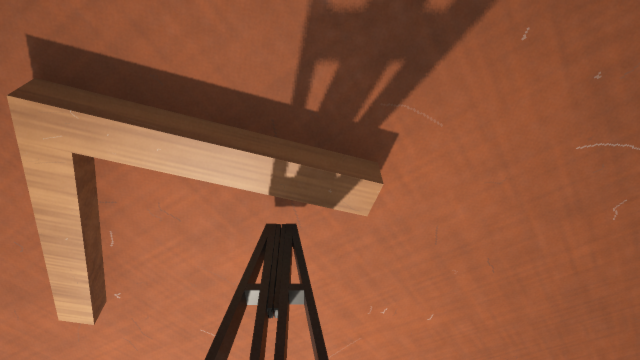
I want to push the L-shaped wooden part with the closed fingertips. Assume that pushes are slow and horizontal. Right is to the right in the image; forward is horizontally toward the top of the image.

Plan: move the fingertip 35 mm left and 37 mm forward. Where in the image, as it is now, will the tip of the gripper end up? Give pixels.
[156, 141]

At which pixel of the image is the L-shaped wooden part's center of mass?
[141, 197]

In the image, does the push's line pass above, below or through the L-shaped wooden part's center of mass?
Above it

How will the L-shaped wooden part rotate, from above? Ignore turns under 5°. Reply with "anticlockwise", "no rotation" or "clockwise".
anticlockwise

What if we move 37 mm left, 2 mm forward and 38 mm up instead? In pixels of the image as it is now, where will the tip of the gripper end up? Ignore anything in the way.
[135, 324]

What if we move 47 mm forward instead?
[271, 108]
